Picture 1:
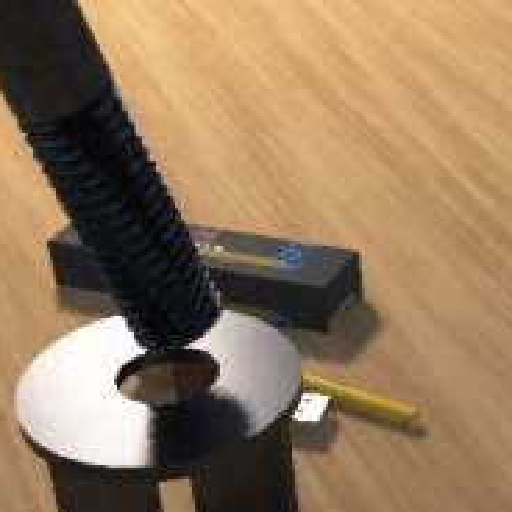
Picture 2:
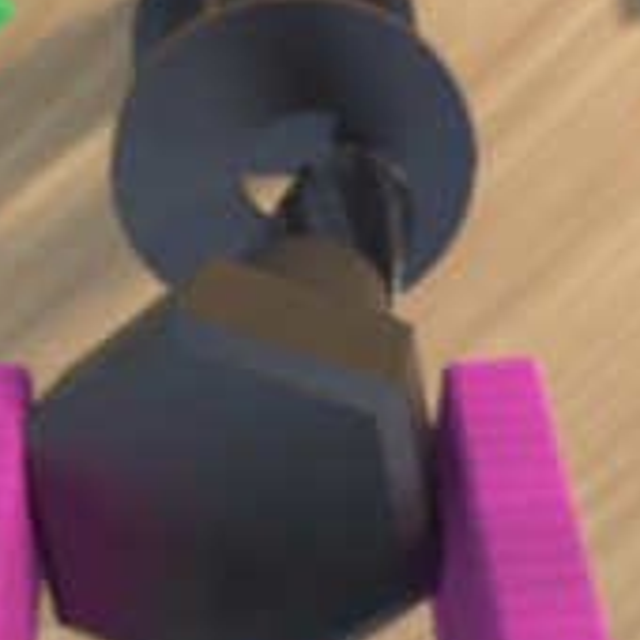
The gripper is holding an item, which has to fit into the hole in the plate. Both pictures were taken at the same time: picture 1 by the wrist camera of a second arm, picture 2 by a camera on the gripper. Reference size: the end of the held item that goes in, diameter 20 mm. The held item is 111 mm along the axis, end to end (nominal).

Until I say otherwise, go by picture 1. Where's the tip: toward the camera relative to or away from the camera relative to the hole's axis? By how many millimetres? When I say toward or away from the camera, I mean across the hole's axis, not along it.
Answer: away, 4 mm
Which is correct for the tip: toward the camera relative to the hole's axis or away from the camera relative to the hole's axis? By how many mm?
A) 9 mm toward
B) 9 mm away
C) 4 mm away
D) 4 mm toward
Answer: C
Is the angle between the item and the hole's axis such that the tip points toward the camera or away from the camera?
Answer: away
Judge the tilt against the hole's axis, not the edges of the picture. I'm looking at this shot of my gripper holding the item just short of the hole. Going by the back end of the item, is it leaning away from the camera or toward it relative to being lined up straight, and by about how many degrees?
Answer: Toward the camera, 3°
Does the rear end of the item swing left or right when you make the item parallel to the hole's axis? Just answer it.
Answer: right
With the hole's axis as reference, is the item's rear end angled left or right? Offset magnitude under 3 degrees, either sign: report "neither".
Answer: left
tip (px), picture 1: x=179, y=322
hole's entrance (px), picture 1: x=167, y=374
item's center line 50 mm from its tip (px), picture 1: x=73, y=115
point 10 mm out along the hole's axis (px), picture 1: x=160, y=333
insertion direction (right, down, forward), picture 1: [0.08, 0.80, 0.60]
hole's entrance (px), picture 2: x=311, y=175
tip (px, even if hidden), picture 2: x=350, y=208
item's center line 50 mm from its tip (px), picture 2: x=311, y=304
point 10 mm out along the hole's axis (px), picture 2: x=316, y=201
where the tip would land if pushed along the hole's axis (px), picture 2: x=344, y=183
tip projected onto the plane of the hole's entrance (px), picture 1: x=185, y=362
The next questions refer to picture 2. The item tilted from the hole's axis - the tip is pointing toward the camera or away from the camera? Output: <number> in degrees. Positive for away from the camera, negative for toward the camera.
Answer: 13
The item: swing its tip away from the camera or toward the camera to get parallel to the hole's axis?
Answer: toward
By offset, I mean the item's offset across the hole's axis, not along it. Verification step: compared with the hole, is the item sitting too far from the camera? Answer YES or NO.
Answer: YES
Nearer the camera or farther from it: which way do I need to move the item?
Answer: Nearer the camera.
